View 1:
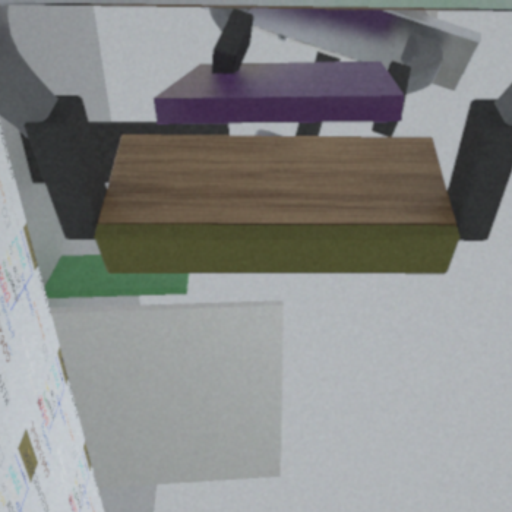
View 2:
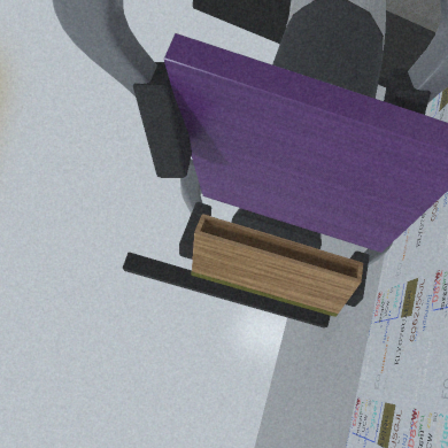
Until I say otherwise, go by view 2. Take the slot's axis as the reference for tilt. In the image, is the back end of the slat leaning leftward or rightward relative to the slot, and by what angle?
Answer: Leftward, 2°
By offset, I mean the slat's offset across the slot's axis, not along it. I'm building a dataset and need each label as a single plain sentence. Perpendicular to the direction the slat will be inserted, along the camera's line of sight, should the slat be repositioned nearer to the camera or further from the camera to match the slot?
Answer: It should be repositioned further from the camera.
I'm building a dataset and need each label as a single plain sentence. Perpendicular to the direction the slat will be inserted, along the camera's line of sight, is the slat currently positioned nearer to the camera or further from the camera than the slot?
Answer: It is positioned nearer to the camera.
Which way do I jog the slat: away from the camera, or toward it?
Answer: away
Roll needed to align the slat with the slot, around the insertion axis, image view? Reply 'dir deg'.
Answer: ccw 2
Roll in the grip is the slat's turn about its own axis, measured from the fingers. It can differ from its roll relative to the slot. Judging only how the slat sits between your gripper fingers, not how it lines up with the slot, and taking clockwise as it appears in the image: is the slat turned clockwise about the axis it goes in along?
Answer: Yes
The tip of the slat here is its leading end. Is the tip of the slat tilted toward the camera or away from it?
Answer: away
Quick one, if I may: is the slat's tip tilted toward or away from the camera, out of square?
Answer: Away
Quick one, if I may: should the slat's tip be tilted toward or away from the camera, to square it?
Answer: Toward
